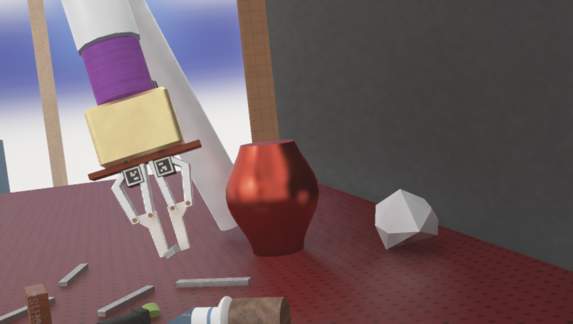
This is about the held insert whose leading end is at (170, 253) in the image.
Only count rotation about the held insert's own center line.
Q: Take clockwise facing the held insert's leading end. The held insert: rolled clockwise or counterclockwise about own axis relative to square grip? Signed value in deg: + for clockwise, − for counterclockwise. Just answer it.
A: -18
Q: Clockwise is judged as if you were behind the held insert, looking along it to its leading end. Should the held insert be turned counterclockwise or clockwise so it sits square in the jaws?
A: counterclockwise
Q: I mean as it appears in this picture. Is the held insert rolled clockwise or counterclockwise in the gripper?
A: counterclockwise
